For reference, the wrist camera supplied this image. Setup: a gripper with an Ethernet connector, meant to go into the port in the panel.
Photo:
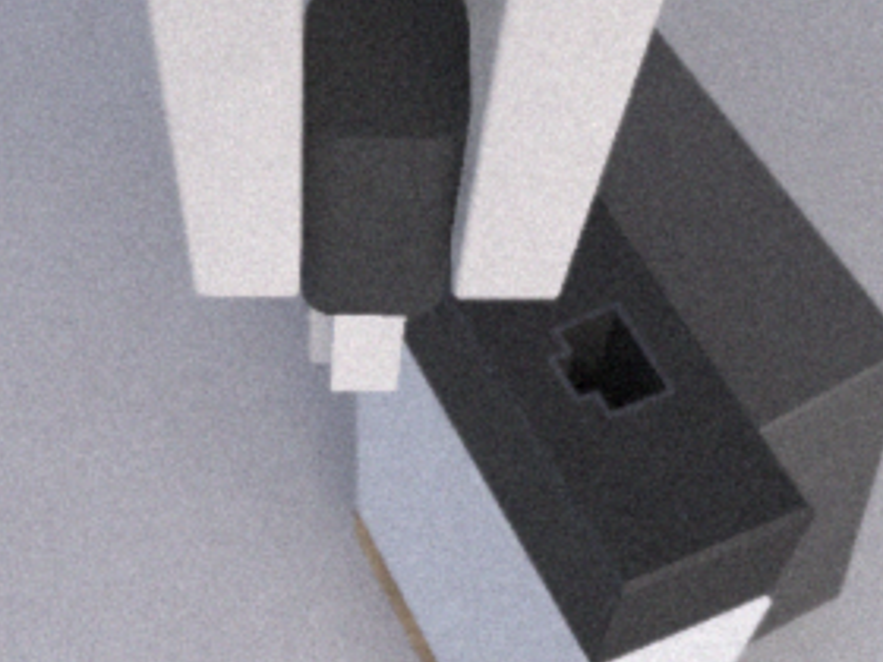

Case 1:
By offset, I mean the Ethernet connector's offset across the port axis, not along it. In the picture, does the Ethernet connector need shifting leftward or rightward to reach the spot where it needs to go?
It needs shifting rightward.
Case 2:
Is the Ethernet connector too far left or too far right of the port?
left
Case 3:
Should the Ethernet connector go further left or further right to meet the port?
right
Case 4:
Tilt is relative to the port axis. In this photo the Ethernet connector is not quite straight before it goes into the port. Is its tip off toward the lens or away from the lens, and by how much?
Away from the lens, 2°
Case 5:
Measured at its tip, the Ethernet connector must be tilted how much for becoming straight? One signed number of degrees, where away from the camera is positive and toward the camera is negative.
-2°
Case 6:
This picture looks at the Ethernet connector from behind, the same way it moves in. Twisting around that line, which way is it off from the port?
Clockwise.
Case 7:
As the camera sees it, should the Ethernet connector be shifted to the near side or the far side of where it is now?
the far side
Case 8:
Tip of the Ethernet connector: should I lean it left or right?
Right.
